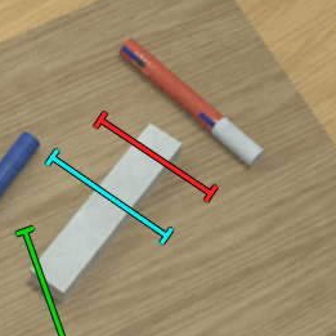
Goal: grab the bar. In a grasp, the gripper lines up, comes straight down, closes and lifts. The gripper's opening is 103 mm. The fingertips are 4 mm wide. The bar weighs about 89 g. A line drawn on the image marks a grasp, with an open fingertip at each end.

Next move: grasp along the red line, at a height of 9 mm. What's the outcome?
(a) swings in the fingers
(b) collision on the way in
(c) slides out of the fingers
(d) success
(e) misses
d
